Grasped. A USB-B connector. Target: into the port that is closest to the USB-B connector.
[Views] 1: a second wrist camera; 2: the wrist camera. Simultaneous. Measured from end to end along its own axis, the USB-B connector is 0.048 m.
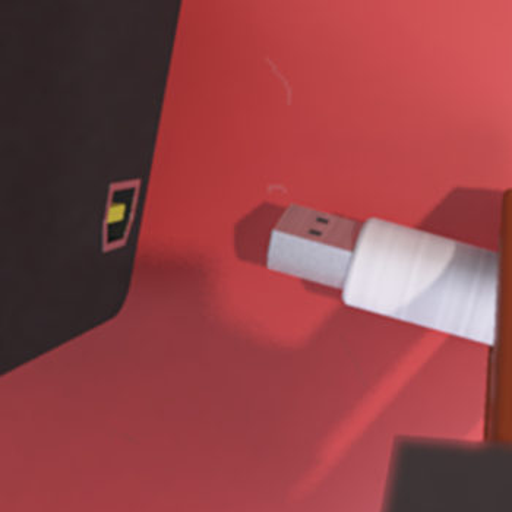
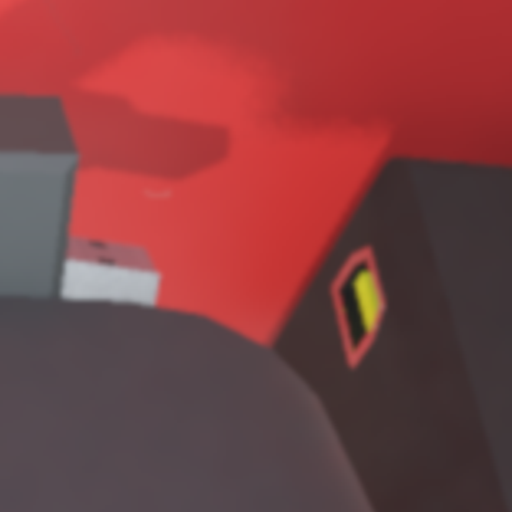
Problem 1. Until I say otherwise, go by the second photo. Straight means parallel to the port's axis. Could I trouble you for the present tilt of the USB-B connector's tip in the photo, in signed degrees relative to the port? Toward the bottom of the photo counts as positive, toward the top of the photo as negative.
+4°
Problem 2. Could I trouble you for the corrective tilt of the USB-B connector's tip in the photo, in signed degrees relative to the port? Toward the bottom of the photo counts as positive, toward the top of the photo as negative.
-4°
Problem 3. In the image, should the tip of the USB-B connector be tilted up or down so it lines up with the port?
up
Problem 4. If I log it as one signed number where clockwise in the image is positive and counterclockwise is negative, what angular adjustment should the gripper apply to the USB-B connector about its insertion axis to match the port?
24°
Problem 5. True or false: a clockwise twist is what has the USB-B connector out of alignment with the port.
False
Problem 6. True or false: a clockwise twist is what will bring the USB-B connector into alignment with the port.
True
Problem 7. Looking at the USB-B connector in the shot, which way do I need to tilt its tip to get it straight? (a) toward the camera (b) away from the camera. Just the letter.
a
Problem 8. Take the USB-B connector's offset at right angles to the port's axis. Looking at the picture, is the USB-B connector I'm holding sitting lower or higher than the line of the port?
lower
